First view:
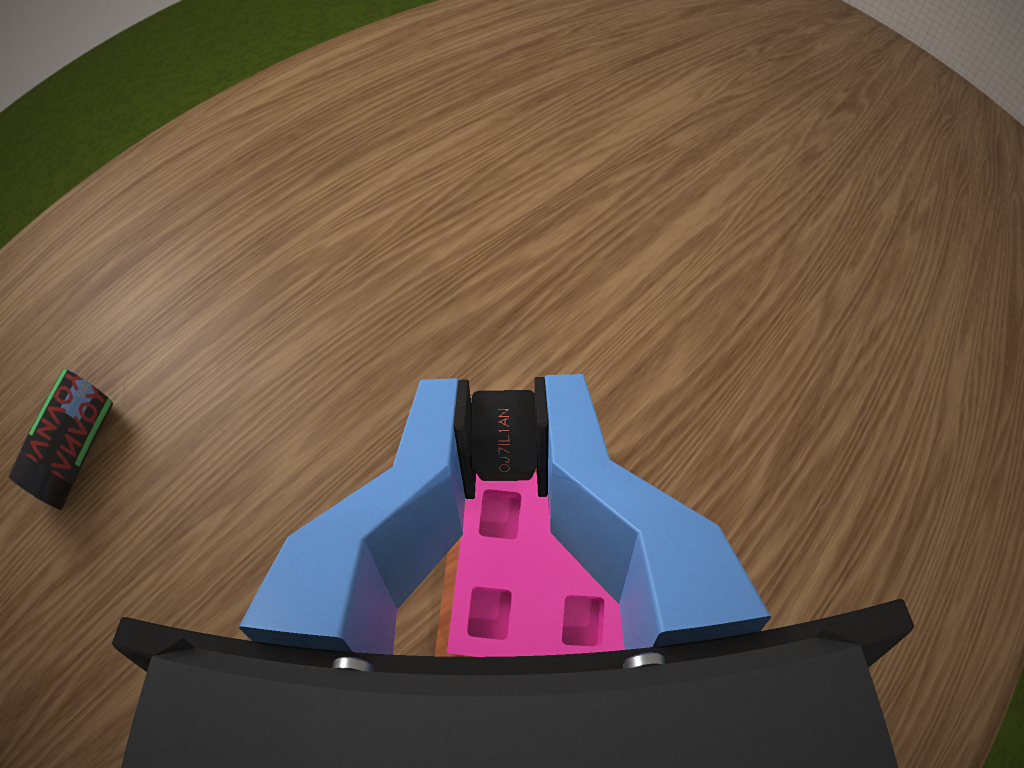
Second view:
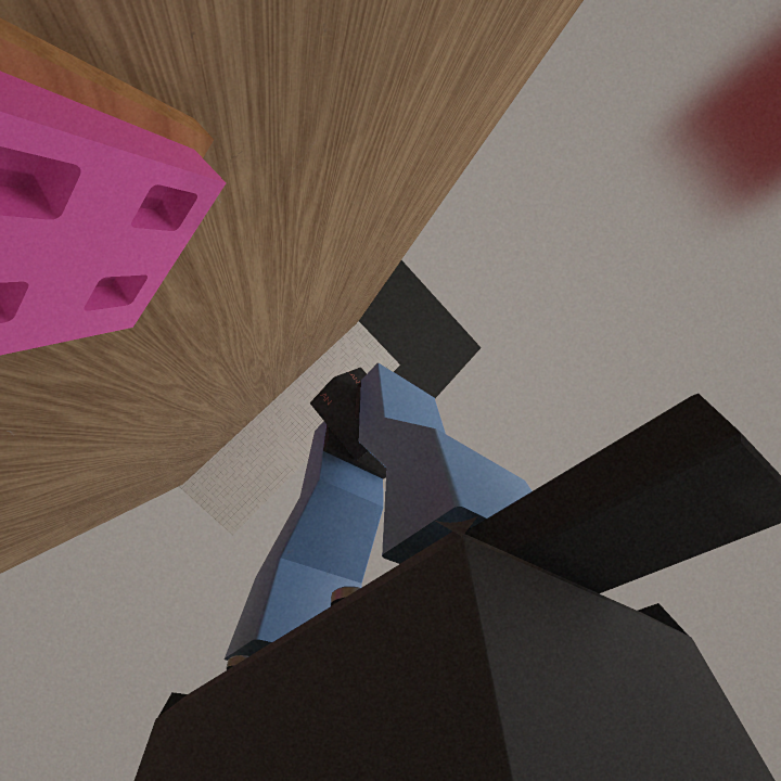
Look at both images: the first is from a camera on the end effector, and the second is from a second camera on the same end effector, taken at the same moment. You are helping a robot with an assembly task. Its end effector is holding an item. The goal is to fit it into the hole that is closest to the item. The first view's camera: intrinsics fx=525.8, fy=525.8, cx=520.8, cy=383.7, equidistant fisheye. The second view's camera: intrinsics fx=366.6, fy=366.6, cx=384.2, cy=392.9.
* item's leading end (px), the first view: [505, 446]
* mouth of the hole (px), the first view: [500, 514]
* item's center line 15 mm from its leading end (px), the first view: [504, 435]
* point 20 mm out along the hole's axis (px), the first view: [501, 498]
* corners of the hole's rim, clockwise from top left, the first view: [483, 488], [522, 492], [517, 539], [477, 535]
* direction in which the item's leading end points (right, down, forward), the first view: [-0.02, 0.26, 0.96]
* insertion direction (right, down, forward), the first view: [-0.06, 0.48, 0.88]
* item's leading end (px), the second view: [336, 384]
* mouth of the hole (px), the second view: [166, 210]
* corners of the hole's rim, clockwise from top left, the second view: [153, 183], [199, 194], [176, 231], [128, 227]
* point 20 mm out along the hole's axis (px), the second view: [219, 264]
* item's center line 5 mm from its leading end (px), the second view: [346, 397]
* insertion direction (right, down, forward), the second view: [-0.69, -0.71, -0.12]
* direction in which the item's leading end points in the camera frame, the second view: [-0.64, -0.76, 0.11]
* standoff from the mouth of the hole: 67.4 mm
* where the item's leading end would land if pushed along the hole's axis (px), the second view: [163, 209]
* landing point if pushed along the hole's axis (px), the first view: [500, 516]
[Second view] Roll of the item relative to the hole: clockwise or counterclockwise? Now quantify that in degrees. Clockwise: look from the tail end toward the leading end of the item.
counterclockwise, 6.9°
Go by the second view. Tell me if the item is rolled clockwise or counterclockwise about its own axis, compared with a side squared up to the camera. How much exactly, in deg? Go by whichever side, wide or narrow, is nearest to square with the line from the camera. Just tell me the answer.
counterclockwise, 34.0°
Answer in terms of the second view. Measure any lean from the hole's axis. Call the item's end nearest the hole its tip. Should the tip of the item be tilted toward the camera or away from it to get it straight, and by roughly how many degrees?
Toward the camera, 12.5°
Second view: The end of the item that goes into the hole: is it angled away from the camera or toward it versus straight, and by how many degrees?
Away from the camera, 12.5°
